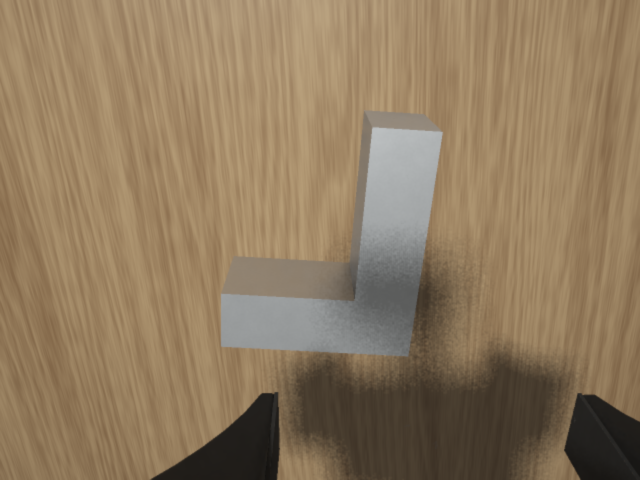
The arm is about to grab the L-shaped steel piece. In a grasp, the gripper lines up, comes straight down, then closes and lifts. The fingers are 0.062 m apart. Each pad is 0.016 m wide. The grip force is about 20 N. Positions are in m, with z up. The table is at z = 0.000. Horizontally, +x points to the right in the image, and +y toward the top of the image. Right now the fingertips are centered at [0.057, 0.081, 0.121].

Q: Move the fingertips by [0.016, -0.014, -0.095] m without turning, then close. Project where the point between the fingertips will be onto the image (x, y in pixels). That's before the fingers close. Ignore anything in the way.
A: [419, 278]

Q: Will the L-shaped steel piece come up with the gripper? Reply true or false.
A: false

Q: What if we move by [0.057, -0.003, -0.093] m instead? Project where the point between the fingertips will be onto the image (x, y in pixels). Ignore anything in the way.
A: [531, 253]

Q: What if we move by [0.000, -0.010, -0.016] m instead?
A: [409, 408]

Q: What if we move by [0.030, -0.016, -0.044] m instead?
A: [495, 361]

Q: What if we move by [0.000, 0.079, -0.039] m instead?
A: [419, 19]

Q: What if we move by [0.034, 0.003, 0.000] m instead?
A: [589, 407]

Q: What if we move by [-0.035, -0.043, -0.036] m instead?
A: [276, 451]
